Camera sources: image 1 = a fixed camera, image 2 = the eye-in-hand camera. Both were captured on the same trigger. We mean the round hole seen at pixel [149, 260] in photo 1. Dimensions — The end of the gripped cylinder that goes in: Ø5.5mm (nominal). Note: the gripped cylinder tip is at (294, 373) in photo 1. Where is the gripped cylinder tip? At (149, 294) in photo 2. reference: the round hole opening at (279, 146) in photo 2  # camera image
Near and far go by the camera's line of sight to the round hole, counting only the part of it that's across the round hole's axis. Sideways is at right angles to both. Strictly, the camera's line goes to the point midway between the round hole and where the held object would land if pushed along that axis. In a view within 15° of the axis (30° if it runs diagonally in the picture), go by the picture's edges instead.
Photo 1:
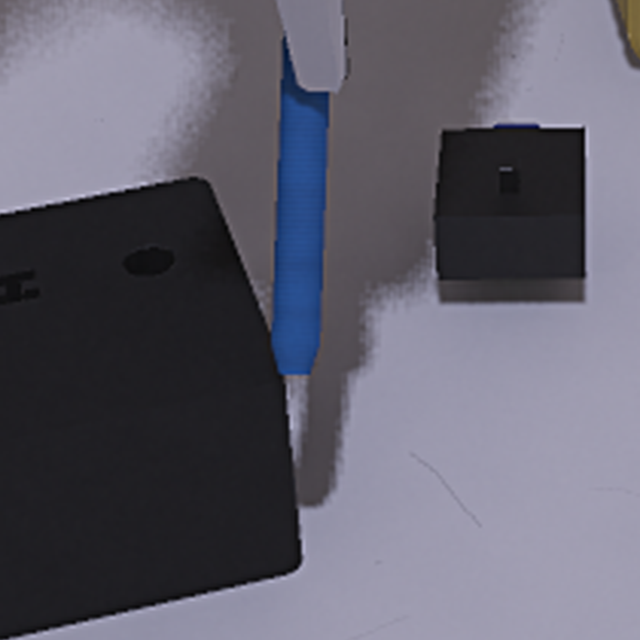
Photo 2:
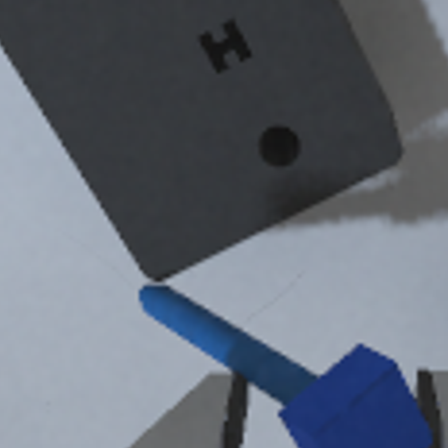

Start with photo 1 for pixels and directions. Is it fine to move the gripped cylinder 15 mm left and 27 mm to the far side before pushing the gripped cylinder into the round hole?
Not yet. Swing the gripped cylinder's tail end 9 degrees left and 32 degrees to the near side, pivoting on its tip. Then make that move, and guide it straight in.
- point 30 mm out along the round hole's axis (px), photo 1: (121, 44)
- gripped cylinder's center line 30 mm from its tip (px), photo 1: (304, 104)
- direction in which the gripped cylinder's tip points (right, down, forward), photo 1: [-0.04, 1.00, -0.03]
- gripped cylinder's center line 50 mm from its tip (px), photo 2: (322, 404)
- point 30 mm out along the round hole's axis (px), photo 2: (269, 201)
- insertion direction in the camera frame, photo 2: [-0.03, -0.39, 0.92]
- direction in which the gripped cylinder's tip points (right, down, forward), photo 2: [-0.57, -0.30, 0.76]
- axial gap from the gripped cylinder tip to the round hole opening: 1 mm
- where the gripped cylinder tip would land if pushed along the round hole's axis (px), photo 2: (150, 292)
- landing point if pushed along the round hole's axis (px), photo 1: (295, 381)
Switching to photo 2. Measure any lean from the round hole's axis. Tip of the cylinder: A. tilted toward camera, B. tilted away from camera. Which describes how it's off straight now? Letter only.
B
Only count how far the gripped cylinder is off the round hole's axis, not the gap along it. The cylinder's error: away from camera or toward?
Away from the camera.
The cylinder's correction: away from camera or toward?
Toward the camera.
